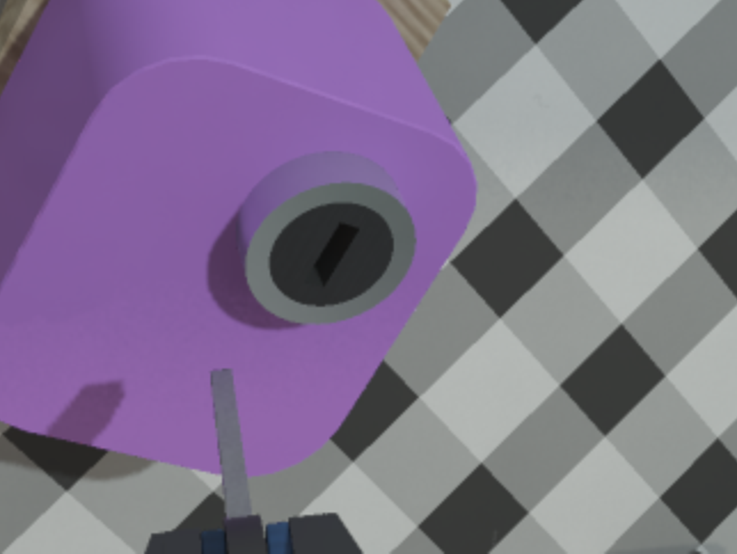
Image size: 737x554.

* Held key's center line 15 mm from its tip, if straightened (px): [249, 494]
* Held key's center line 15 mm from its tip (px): [236, 496]
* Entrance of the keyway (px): [331, 255]
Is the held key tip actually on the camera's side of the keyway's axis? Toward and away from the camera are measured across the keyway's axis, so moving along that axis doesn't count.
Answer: No
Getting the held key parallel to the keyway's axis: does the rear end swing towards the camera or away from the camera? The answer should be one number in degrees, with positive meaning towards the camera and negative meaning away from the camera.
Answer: -1
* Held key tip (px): [220, 378]
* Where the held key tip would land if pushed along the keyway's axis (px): [204, 312]
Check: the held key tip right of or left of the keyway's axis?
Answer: Left
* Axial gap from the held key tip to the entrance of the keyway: 9.9 mm
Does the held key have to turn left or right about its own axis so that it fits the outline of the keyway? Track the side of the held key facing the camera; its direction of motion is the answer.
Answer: Right
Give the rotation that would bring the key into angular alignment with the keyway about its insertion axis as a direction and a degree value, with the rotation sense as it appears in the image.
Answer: clockwise 31 deg
